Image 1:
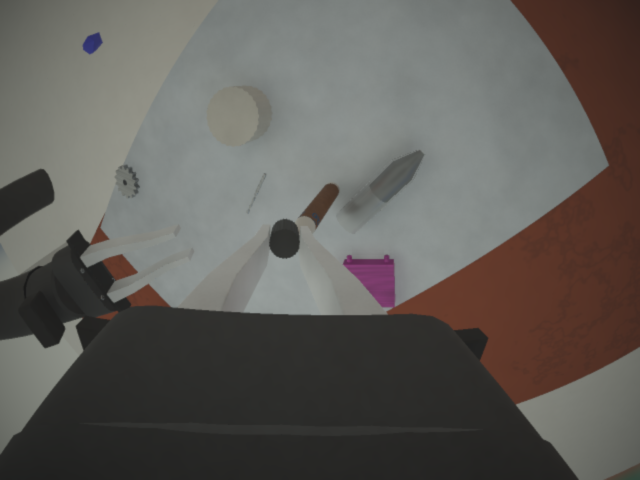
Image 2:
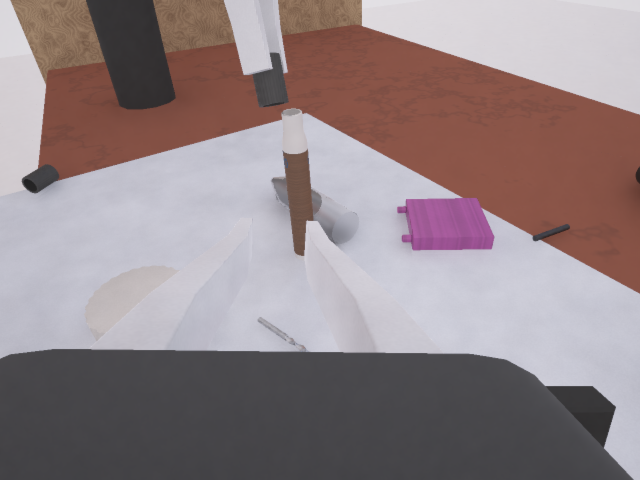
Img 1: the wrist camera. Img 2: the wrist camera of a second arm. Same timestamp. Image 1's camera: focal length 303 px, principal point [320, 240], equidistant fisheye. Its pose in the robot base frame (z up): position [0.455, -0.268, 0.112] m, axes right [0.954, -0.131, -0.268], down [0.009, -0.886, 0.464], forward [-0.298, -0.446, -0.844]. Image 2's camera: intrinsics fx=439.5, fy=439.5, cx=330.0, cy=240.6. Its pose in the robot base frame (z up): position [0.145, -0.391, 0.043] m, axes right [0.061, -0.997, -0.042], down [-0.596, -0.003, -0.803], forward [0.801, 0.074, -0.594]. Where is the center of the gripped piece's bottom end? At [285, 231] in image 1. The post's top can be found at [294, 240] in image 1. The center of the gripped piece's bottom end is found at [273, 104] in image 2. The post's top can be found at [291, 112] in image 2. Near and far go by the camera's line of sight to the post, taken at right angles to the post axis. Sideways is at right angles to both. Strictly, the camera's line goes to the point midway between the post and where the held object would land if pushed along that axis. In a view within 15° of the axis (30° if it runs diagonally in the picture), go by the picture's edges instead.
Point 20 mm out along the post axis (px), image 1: [282, 257]
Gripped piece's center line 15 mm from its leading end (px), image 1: [284, 238]
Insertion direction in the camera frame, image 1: [0.27, -0.46, 0.84]
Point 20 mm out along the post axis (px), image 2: [288, 75]
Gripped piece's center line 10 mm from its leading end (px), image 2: [270, 85]
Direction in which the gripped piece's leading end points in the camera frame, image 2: [0.18, 0.96, 0.22]
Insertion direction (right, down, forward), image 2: [0.04, 0.80, 0.59]
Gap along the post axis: 0.0054 m
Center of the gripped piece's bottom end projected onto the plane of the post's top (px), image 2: [275, 114]
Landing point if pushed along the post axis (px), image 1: [288, 228]

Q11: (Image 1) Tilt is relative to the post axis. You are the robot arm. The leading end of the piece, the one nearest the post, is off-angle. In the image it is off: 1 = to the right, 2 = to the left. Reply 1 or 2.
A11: 2

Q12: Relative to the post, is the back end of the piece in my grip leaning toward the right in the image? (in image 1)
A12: Yes

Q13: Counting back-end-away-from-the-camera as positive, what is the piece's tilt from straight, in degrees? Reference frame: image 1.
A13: -23 degrees

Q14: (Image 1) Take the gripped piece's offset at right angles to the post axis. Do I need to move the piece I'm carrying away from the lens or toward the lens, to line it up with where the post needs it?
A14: I need to move it away from the lens.

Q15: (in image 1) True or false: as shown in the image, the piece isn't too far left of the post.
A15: False

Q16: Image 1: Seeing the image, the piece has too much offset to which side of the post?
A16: The left
